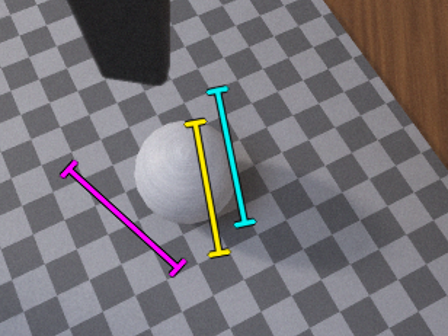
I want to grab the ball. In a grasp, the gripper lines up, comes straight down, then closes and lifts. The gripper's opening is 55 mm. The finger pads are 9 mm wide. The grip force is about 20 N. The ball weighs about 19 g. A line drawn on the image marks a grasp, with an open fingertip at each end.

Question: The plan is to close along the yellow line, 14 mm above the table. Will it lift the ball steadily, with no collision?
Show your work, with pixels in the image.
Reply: Open fingertips: [195, 122] and [219, 253]
Way in: clear.
The fingers overlap it by 25 mm from their tips.
Width at the pads: 38 mm
Once gripped, the pads press on it about 10° from head-on.
Weight: about 19 g
Center of mass: [186, 172], 7 mm horizontally from the middle of where it's gripped
The pads can hold that.
Answer: Yes
